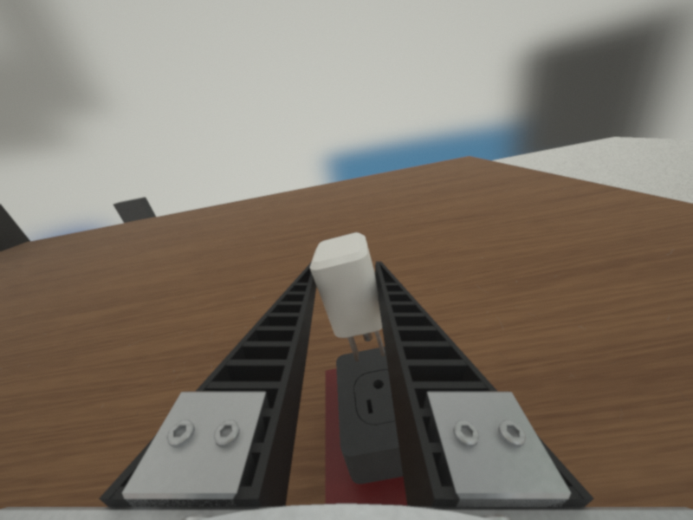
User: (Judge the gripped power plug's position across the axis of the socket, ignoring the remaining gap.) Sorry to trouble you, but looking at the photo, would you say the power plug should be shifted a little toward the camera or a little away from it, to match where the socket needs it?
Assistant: toward

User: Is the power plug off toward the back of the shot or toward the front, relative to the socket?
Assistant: Toward the back

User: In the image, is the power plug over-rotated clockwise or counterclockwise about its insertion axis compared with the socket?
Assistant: clockwise

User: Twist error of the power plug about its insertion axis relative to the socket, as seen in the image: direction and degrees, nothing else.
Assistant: clockwise 5°

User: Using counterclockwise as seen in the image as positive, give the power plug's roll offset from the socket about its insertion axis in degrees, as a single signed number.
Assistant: -5

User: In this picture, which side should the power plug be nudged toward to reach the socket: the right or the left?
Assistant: It should be nudged toward the right.

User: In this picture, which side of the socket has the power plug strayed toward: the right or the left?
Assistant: It has strayed toward the left.

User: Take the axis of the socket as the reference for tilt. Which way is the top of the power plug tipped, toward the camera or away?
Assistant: away

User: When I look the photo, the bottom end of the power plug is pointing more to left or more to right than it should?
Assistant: right

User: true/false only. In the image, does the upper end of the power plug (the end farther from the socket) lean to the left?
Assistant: true
